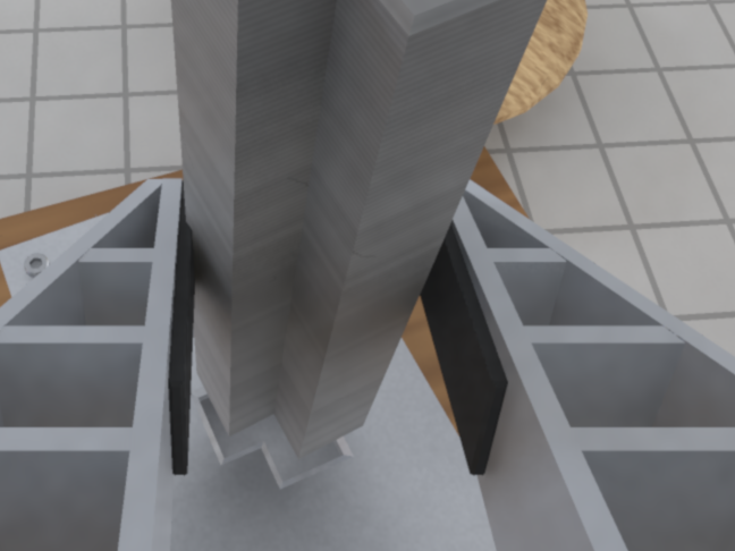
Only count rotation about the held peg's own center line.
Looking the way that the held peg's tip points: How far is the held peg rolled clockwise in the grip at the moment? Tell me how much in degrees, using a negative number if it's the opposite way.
-27

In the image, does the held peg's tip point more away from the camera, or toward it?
Away
